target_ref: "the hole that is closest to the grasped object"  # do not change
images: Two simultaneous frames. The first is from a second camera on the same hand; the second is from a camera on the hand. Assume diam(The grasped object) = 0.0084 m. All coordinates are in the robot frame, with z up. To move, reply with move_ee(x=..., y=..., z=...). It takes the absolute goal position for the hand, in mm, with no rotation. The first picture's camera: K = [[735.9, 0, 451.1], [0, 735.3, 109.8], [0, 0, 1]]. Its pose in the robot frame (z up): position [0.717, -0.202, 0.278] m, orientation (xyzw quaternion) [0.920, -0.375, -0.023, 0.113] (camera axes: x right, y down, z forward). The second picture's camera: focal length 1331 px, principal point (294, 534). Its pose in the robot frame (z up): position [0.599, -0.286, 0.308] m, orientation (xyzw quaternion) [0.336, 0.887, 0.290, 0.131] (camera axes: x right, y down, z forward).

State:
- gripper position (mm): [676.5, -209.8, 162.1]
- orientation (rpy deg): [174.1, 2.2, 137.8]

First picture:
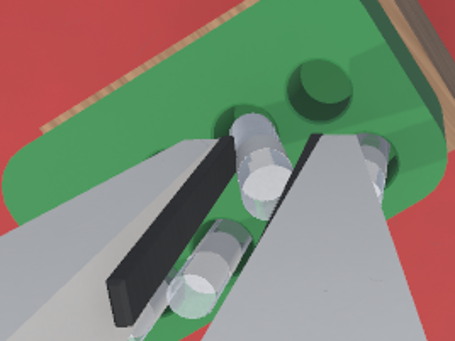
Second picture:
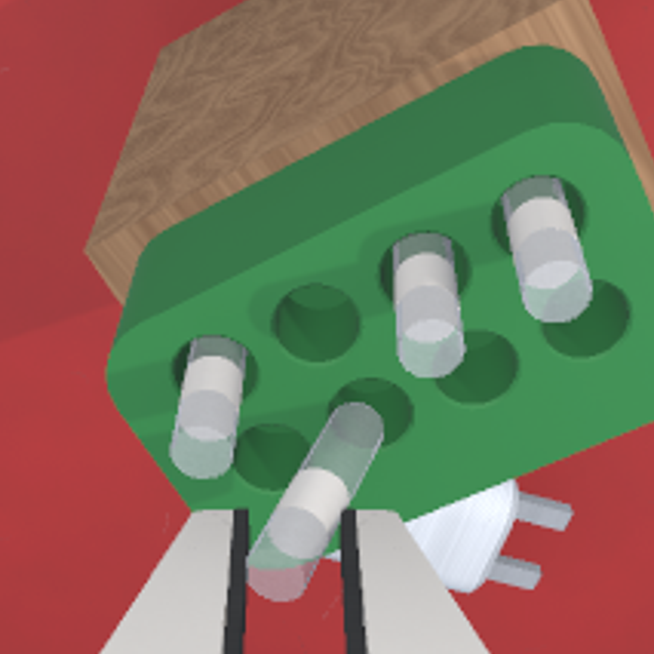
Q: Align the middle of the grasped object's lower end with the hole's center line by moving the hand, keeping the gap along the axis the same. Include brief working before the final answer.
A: Now at [676.5, -209.8, 162.1]
Move by [-1.8, 0.6, 0.0]
x: 676.5 - 1.8 = 674.7
y: -209.8 + 0.6 = -209.2
z: 162.1 + 0.0 = 162.1
Final answer: move_ee(x=674.7, y=-209.2, z=162.1)
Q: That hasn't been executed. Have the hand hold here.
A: move_ee(x=676.5, y=-209.8, z=162.1)
